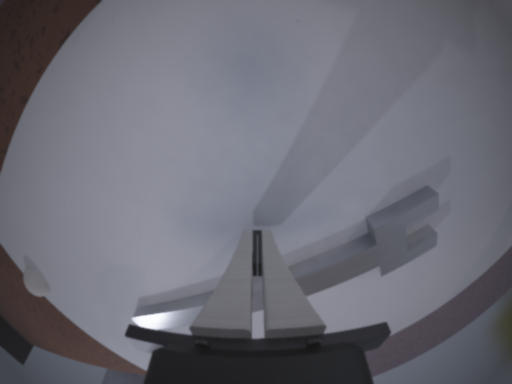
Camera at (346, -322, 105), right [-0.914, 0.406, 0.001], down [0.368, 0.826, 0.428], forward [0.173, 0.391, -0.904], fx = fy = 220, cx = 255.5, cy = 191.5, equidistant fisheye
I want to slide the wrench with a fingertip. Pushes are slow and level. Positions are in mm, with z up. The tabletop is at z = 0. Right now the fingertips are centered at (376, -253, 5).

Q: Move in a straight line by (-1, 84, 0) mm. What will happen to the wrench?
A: It slides, and turns clockwise by about 20° (seen from above).

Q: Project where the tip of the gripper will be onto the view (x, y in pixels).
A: (300, 310)

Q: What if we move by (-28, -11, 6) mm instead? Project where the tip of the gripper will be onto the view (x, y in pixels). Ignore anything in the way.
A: (298, 207)

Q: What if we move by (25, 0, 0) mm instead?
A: (218, 249)
